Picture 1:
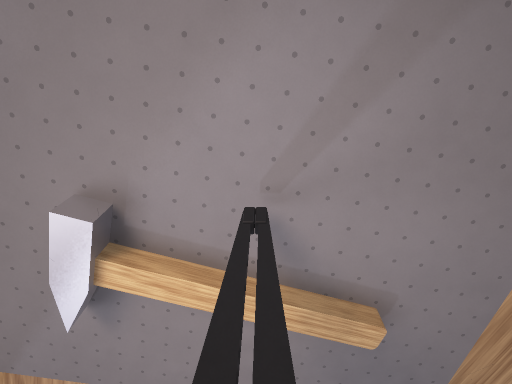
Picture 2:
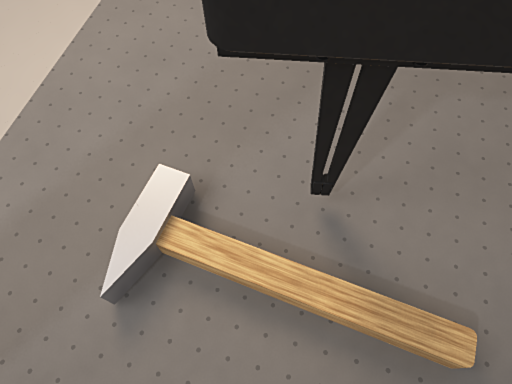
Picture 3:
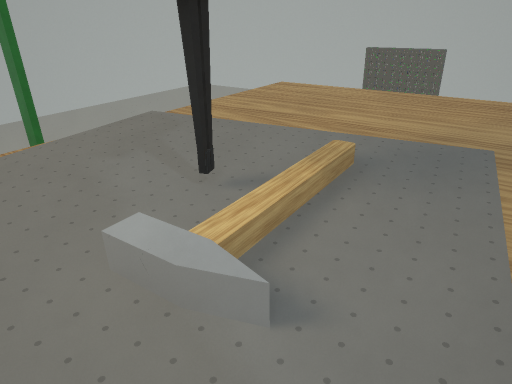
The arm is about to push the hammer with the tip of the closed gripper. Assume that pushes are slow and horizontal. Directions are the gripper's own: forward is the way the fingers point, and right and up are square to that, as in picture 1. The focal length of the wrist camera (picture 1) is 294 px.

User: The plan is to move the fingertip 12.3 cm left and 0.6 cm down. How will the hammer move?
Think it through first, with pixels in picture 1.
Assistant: The push goes from [255, 212] to [44, 221].
In picture 1, it goes mostly left.
The center of mass is at [102, 262].
The push's line passes above the center of mass.
Pushing left, above the center of mass, turns it counterclockwise.
Answer: It slides, and turns counterclockwise by about 40° (seen from above).

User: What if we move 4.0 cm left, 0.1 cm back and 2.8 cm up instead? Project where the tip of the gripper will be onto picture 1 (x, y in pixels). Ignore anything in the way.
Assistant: [178, 166]

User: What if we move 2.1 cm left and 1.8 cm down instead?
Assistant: [220, 240]

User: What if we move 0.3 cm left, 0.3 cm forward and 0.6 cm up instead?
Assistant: [250, 201]

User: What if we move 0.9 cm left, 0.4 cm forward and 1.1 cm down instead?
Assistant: [241, 226]

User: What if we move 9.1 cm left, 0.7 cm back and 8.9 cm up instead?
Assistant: [38, 34]
